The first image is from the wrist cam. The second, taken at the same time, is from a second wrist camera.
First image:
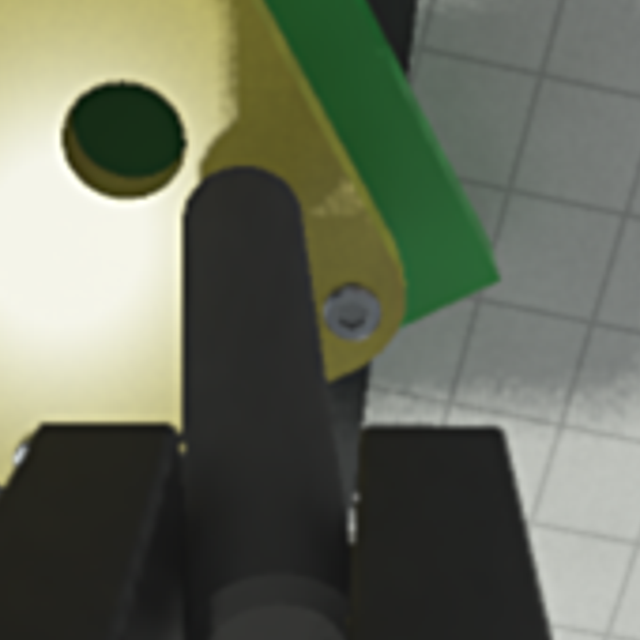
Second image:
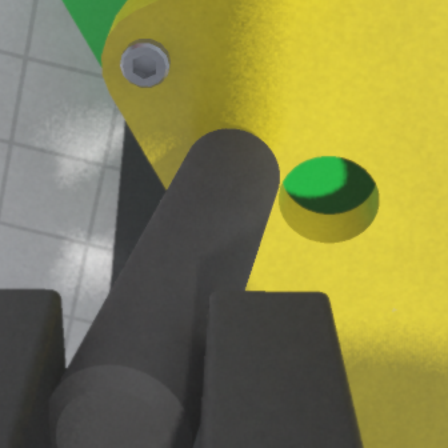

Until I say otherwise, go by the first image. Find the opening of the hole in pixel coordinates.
(123,141)
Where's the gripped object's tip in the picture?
(241,213)
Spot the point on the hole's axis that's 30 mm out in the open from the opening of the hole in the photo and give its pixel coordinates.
(71,269)
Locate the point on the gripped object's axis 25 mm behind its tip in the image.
(253,375)
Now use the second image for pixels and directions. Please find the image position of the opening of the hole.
(328,200)
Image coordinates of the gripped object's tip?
(233,171)
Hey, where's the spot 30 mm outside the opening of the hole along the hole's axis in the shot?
(326,367)
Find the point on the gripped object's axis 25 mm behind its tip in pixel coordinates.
(190,268)
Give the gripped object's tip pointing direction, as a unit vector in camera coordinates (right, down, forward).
[0.18, -0.31, 0.93]
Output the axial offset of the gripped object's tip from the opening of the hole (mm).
3.9 mm
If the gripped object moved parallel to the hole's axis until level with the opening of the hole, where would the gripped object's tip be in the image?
(235,153)
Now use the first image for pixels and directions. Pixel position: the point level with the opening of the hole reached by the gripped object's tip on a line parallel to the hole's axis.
(243,198)
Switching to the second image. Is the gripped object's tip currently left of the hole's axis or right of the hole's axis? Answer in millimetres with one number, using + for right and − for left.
-10.6
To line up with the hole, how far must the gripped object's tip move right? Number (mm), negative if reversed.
+10.6
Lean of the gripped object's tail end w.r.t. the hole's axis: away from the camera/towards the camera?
towards
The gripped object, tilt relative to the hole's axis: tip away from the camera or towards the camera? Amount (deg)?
away, 8 degrees
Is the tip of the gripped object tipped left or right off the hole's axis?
right
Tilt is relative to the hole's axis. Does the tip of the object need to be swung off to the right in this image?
No.
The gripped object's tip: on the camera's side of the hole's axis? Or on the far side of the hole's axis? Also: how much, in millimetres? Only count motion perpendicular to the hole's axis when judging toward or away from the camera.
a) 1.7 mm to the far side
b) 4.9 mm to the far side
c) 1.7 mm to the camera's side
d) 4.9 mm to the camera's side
d
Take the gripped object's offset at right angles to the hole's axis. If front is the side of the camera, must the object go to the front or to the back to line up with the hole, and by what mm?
To the back, 4.9 mm.
